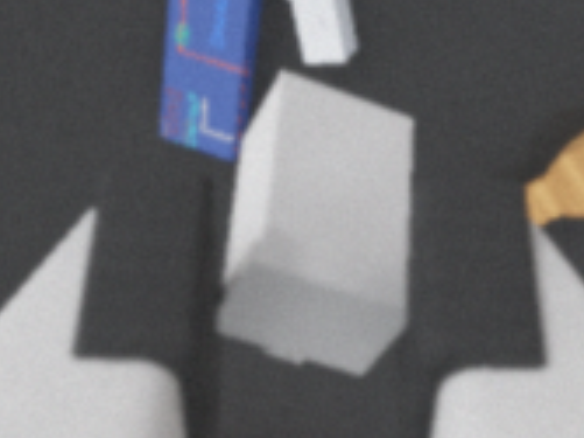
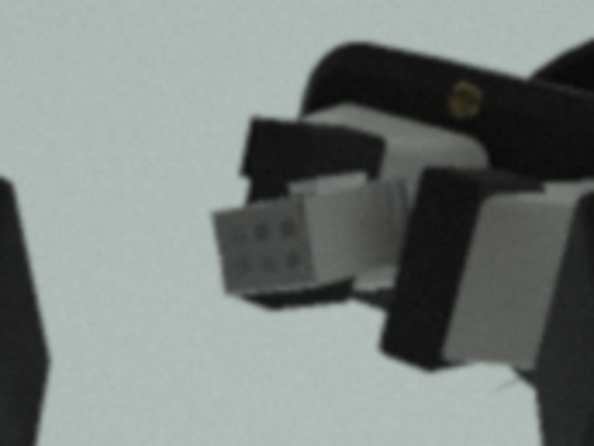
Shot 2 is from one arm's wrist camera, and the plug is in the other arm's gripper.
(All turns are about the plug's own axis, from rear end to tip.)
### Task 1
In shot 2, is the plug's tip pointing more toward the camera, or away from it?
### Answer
toward
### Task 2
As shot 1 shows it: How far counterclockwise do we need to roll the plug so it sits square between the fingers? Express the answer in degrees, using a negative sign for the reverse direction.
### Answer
22.5
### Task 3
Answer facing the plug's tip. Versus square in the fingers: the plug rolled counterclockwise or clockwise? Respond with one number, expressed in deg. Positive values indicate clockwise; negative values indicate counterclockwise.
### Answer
-22.5
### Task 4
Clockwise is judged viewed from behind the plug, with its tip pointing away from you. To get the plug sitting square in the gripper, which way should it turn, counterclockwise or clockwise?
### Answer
counterclockwise
